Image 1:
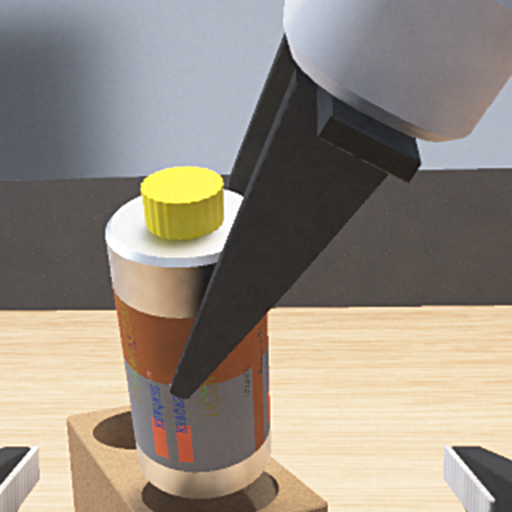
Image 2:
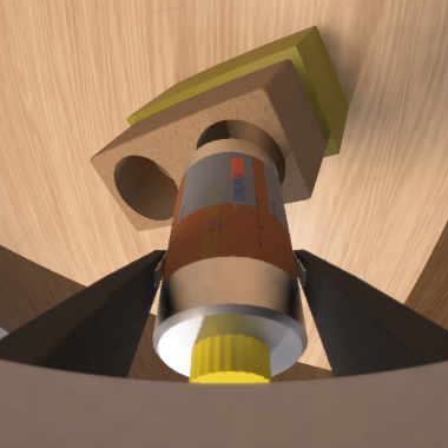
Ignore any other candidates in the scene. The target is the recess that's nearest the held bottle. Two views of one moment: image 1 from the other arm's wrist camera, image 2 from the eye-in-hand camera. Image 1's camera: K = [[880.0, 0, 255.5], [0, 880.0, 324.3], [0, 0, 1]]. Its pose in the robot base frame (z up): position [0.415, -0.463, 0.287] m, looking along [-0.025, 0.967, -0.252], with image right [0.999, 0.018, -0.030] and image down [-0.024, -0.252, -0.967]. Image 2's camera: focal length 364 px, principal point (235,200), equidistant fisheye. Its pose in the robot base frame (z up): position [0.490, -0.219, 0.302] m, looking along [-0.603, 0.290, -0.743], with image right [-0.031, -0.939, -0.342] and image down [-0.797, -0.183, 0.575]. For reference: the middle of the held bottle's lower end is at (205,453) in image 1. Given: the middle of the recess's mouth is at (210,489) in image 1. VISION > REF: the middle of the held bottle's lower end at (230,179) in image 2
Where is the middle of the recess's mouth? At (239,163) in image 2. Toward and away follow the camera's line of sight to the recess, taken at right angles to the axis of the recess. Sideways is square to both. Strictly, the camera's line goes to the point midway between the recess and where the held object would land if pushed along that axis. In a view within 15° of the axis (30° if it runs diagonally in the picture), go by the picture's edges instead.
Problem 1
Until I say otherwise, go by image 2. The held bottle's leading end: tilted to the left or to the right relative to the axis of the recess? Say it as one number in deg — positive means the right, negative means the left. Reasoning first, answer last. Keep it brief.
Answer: Leading end at (230,179)
50 mm back along its center line: (230,249)
If it were straight, that would be at (187,245)
The difference has a component of 37.7 px to the right
At about 2.47 px/mm, that's 37.7 / 2.47 = 15.3 mm
Its back end leans asin(15.3 / 50) = 18° that way, so its leading end points to the left
=> -18
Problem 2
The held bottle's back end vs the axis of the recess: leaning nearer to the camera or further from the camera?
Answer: nearer
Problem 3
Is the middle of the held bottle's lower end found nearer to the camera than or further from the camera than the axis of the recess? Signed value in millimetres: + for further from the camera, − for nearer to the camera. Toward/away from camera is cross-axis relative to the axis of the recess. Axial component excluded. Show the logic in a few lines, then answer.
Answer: Image 2: leading end at (230,179), recess at (239,163)
Image 1: leading end at (205,453), recess at (210,489)
Let g be the gap along the axis, d the offset away from image 2's camera, and s the offset to the right in image 2
s ≈ 0.9 mm
In image 2 it looks 9.5 mm out along the axis: 0.6 g + 0.8 d = 9.5
In image 1 it looks 13.2 mm out along the axis: 0.91 g + 0.24 d - 0.35 s = 13.2
Solving: g = 14.6 mm, d = 0.9 mm
=> +0.9
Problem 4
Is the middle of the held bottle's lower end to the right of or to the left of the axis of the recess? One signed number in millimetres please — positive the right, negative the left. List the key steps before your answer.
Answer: Leading end at (230,179), recess at (239,163)
Gap along the axis ≈ 14.7 mm
Pushed straight in, it lands at (239,165)
Its miss has a component of 1.6 px to the right
Scale that way ≈ 1.86 px/mm
Offset = 1.6 / 1.86 = 0.9 mm
=> +0.9
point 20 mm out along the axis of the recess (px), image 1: (208,439)
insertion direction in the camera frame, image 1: [0.03, 0.97, 0.25]
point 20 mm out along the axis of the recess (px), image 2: (225,183)
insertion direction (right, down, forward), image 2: [0.34, -0.57, 0.74]
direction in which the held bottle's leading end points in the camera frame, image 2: [-0.01, -0.60, 0.80]
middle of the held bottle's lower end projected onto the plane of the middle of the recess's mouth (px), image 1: (207,490)
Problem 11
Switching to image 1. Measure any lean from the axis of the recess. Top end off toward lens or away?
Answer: toward
